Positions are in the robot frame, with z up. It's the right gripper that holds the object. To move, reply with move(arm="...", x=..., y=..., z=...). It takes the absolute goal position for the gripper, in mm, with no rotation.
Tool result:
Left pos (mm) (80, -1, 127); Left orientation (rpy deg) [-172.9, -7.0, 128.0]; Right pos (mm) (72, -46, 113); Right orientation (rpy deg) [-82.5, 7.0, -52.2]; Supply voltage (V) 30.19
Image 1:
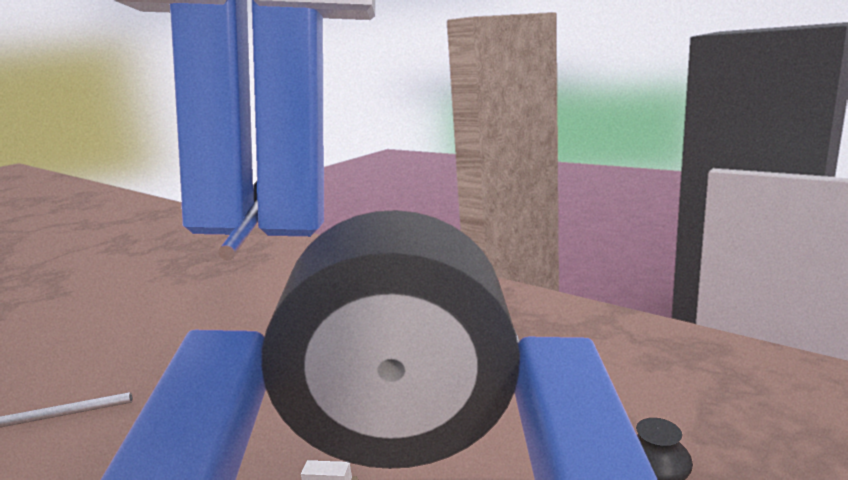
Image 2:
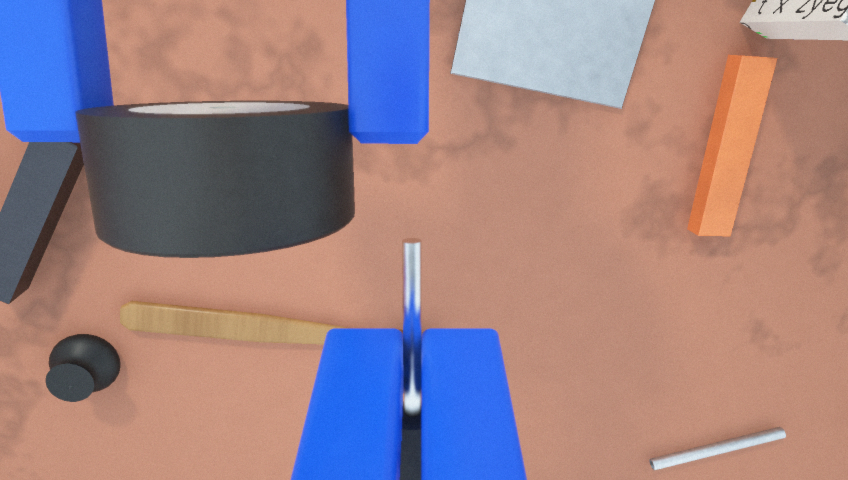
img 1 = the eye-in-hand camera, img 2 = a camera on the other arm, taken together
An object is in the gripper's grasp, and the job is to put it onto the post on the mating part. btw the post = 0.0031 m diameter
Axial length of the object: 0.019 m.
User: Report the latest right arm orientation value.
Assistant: [-82.5, 7.0, -52.2]
